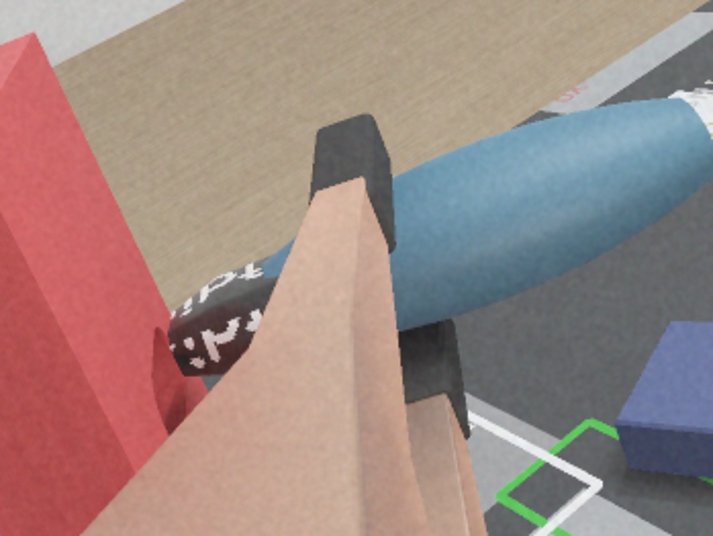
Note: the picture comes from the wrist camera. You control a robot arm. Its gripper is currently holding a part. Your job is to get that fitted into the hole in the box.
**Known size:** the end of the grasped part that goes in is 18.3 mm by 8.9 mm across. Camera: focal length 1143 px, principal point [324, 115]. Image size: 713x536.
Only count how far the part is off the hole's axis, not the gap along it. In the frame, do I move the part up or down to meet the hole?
down
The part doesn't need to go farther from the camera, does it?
No, it doesn't.
